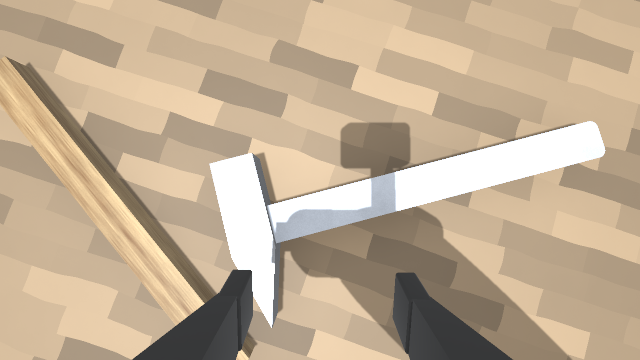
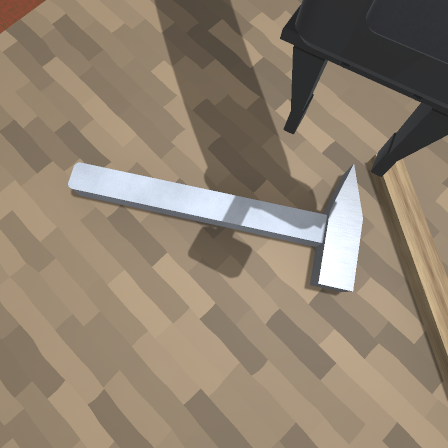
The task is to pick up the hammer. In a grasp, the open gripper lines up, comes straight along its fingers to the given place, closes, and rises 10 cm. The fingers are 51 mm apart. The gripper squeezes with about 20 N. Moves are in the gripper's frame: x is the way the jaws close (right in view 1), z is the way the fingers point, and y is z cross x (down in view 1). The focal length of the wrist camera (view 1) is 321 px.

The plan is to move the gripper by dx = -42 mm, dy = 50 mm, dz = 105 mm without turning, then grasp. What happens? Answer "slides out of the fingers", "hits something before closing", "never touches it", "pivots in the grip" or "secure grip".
pivots in the grip
